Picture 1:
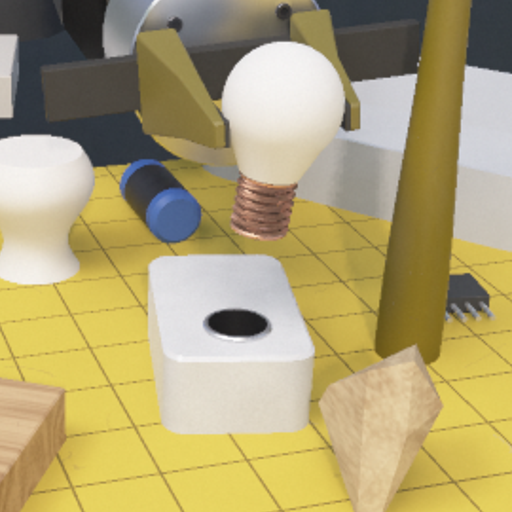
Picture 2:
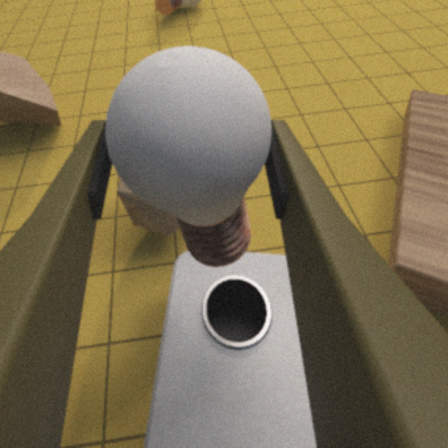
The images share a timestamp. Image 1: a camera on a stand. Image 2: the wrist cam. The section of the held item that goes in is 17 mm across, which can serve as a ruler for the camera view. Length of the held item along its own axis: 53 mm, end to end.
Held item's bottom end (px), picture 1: (258, 229)
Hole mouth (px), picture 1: (237, 322)
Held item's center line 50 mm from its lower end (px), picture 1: (292, 56)
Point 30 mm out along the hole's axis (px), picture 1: (242, 228)
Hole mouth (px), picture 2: (236, 308)
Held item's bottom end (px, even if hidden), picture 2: (218, 237)
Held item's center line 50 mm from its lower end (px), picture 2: (173, 74)
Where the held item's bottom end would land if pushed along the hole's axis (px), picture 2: (222, 298)
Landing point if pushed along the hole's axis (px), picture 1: (252, 326)
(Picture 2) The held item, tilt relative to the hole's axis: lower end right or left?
Right
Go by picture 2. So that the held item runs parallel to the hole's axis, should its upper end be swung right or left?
Right
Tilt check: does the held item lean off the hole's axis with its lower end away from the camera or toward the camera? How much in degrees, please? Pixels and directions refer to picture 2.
Toward, 1°
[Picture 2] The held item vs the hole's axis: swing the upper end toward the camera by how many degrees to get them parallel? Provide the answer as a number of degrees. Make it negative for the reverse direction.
+1
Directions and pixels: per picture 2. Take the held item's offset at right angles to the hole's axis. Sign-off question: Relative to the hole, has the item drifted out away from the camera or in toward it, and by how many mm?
Out away from the camera, 3 mm
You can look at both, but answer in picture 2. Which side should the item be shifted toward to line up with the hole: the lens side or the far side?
the lens side
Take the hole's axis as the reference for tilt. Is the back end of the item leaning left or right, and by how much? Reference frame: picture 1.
Right, 7°
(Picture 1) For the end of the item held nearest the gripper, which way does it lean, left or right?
right
